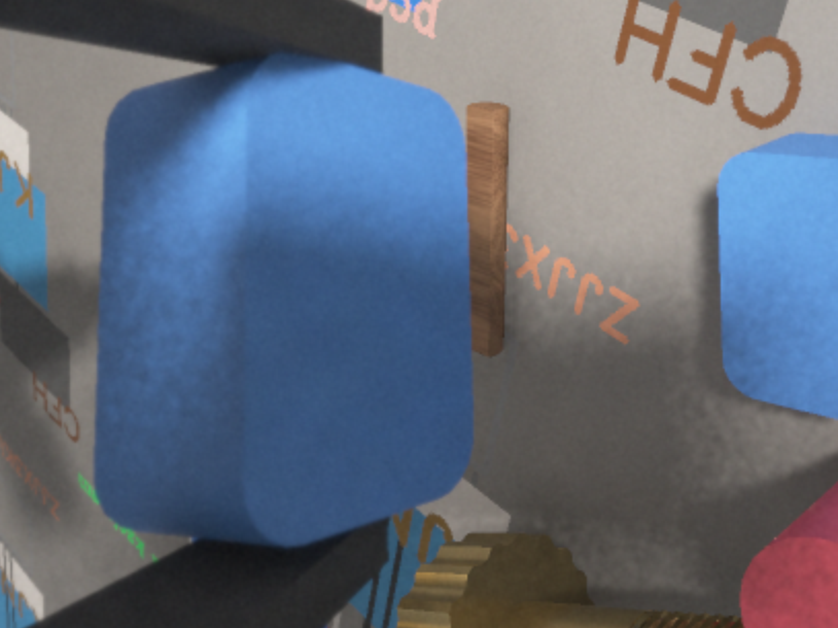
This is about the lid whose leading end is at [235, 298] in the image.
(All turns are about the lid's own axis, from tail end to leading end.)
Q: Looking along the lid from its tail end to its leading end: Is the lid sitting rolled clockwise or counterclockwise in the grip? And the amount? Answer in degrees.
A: Clockwise, 6°

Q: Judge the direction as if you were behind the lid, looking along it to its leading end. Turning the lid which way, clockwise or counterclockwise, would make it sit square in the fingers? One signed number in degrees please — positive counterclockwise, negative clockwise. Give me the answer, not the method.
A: 6

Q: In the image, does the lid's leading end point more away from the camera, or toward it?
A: Away

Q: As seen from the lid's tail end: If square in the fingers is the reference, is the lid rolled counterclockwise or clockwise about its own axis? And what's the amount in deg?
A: Clockwise, 6°
